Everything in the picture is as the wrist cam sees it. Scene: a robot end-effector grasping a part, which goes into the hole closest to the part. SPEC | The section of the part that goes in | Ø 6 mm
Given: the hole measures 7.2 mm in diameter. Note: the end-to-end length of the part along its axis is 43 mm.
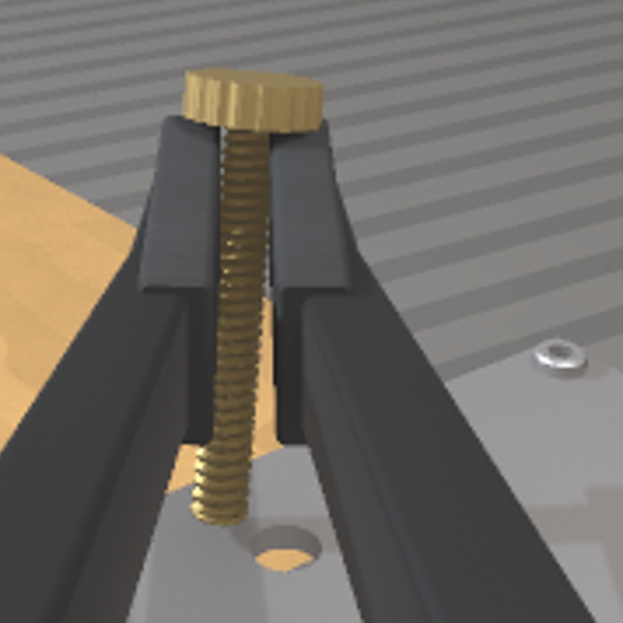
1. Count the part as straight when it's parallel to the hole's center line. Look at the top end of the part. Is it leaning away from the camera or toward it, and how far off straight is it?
Away from the camera, 12.1 degrees
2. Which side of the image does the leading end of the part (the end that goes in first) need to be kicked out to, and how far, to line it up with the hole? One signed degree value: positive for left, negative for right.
-4.7°
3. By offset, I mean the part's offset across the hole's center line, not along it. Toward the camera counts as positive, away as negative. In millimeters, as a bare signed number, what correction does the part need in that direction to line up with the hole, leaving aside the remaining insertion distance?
1.8
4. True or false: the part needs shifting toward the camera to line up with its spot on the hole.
True
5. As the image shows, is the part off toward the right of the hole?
No
